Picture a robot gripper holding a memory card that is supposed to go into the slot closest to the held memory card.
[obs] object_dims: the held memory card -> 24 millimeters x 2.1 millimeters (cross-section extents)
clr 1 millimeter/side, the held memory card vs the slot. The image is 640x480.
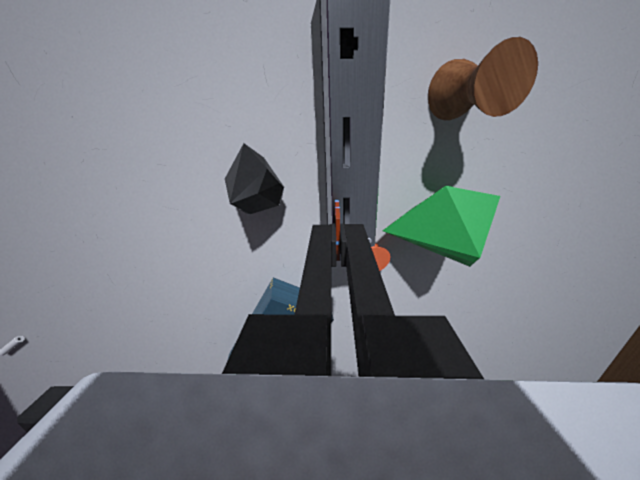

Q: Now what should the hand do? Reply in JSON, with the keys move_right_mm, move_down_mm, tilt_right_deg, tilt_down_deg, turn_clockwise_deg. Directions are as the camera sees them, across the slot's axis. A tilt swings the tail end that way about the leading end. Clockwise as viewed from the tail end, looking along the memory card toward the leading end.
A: {"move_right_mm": 6.8, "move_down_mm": 0.4, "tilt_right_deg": 11, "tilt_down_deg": 1, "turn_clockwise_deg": -1}
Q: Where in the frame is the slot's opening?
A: [346, 217]
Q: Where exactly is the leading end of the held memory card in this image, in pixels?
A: [336, 219]
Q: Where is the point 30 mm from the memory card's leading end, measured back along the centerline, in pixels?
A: [337, 238]
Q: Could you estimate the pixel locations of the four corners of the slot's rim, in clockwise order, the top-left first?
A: [343, 197], [349, 197], [349, 235], [343, 236]
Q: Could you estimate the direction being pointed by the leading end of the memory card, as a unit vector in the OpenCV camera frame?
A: [0.05, -0.42, 0.91]
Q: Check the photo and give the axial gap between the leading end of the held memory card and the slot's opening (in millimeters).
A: 3 mm
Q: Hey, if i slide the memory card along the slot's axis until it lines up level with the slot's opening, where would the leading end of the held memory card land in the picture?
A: [335, 217]
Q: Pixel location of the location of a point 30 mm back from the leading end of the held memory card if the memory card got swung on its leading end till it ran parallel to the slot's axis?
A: [348, 239]
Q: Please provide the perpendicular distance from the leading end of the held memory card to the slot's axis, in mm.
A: 7 mm
